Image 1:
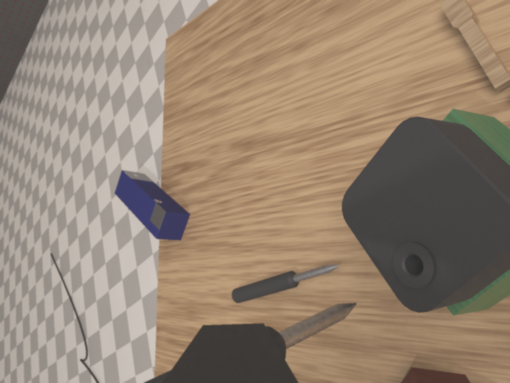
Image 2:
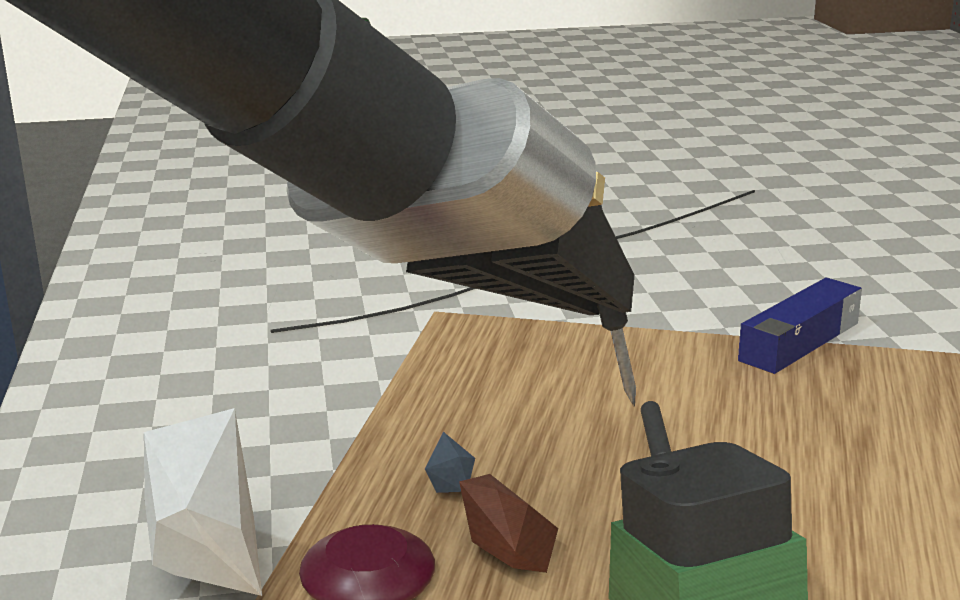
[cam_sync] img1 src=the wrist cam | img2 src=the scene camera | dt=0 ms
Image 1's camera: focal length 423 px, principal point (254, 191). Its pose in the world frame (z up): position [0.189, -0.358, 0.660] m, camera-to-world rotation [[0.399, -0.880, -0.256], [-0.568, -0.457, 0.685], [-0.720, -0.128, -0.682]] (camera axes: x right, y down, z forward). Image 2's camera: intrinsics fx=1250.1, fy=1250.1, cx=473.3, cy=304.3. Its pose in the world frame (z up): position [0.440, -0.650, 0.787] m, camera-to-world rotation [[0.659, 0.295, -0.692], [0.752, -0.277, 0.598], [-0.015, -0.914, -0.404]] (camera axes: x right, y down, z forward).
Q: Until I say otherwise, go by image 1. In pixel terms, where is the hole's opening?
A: (412, 265)
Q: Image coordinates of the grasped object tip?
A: (355, 303)
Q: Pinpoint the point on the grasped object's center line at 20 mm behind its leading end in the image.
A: (314, 324)
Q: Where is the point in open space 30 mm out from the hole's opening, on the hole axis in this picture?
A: (355, 275)
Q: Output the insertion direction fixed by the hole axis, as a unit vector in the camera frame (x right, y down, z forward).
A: [0.81, 0.00, 0.58]
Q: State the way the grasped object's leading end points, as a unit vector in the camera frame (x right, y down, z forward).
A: [0.78, -0.16, 0.61]
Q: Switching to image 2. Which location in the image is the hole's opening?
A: (659, 464)
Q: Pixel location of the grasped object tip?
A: (634, 406)
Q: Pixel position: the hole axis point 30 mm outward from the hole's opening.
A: (656, 395)
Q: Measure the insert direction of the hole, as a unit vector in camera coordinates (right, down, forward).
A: [0.08, 0.97, 0.24]
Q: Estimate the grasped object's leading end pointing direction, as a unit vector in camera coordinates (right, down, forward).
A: [0.24, 0.95, 0.21]
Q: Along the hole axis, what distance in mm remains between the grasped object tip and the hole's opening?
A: 22.8 mm
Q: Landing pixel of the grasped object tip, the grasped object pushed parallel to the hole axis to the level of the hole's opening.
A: (637, 457)
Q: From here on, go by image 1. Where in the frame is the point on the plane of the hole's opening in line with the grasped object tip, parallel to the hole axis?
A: (397, 294)
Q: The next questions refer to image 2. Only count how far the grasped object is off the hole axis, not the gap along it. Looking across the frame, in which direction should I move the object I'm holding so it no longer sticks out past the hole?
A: To the right.
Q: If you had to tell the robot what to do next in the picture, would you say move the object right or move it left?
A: I'd say move it right.
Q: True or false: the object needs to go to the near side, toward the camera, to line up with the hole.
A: True
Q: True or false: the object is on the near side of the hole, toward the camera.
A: False
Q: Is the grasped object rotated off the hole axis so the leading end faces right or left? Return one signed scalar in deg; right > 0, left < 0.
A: 9
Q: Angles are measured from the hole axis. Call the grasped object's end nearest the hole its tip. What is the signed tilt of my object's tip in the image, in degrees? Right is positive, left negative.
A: 9°
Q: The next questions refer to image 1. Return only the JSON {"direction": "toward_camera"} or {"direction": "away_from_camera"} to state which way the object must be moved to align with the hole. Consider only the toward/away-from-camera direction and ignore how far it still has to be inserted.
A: {"direction": "toward_camera"}
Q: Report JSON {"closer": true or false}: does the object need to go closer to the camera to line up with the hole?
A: {"closer": true}
